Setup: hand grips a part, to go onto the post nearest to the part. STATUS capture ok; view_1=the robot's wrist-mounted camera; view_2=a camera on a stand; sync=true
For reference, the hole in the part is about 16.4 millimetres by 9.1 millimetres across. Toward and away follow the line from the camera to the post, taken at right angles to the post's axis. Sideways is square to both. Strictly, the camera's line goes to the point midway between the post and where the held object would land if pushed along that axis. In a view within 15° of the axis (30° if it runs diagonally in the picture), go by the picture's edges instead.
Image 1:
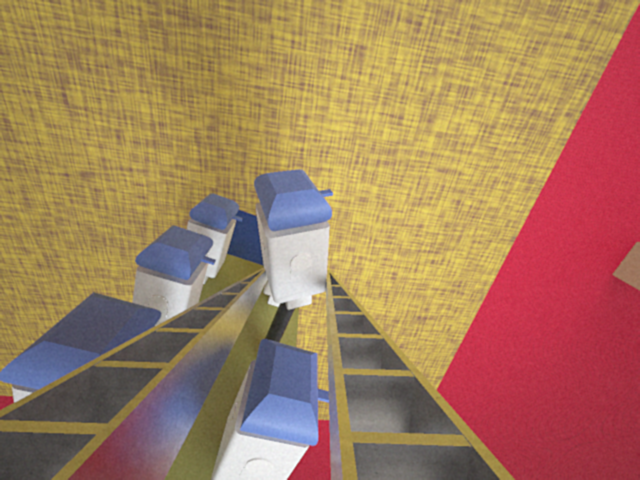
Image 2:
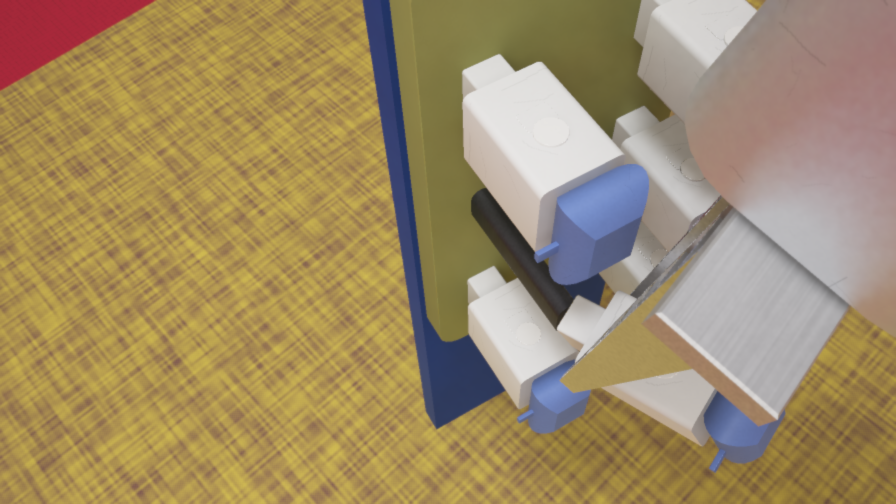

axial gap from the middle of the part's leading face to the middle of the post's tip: 3.7 mm
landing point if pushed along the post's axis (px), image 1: (292, 297)
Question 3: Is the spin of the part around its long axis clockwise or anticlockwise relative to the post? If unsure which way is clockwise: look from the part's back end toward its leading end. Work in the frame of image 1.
anticlockwise
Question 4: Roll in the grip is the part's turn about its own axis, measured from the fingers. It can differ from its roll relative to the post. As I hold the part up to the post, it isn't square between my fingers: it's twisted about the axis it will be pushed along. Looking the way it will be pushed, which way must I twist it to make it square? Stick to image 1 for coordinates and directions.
Clockwise
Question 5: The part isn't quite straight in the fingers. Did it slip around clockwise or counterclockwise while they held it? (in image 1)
It slipped around counterclockwise, 21 degrees.
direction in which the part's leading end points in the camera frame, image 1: [-0.02, 0.79, 0.61]
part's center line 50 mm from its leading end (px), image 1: (290, 212)
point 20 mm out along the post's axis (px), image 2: (603, 367)
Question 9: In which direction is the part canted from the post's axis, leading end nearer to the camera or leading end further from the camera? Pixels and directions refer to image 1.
further
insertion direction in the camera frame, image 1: [-0.37, 0.83, 0.41]
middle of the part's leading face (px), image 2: (574, 321)
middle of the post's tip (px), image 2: (566, 318)
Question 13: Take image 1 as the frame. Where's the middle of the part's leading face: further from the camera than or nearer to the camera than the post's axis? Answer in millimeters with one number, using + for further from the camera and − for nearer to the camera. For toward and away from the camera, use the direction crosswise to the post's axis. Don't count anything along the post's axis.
-4.0
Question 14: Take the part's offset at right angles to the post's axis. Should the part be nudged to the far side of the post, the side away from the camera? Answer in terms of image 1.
Yes
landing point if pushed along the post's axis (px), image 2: (568, 312)
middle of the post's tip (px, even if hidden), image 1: (292, 293)
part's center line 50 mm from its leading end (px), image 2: (722, 401)
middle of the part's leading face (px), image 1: (294, 292)
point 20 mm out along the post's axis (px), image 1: (305, 264)
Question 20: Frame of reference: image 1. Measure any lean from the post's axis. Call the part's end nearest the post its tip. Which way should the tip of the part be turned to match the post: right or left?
Left
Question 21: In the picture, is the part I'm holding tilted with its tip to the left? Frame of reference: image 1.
No
